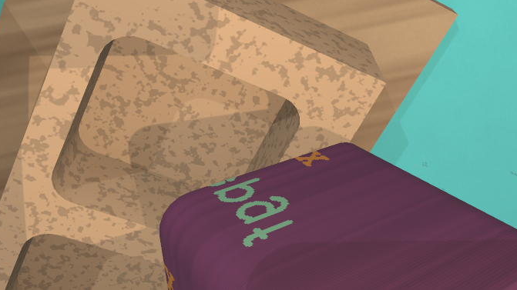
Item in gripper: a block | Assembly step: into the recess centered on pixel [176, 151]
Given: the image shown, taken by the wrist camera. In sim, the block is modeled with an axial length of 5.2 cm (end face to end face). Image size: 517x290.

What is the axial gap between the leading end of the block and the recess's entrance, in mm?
25
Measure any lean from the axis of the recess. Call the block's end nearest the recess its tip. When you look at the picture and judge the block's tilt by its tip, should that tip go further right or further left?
The tip should go further right.
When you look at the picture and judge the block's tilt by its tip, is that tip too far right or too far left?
The tip is too far left.
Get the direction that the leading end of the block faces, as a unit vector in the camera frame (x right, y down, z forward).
[-0.56, -0.23, 0.80]
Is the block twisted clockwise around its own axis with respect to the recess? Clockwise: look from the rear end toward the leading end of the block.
No
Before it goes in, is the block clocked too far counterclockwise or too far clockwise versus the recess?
counterclockwise
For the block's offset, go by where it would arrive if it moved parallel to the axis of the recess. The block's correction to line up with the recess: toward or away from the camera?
Toward
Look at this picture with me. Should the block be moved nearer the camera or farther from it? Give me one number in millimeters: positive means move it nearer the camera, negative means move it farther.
+9 mm
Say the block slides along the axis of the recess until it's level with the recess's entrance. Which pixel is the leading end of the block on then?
[272, 189]
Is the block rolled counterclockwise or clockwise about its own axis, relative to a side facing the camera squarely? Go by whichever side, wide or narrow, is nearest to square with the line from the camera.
Clockwise
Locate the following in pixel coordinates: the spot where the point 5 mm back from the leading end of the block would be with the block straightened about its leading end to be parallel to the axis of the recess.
[277, 281]
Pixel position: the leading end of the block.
[276, 263]
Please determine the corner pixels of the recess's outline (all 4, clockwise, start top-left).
[111, 25], [310, 108], [227, 251], [43, 193]
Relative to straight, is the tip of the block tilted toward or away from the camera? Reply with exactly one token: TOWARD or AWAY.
AWAY
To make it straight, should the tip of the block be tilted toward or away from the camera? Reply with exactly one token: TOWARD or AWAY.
TOWARD
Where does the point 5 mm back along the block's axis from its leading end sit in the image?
[288, 275]
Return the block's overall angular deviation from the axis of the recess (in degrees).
29.0
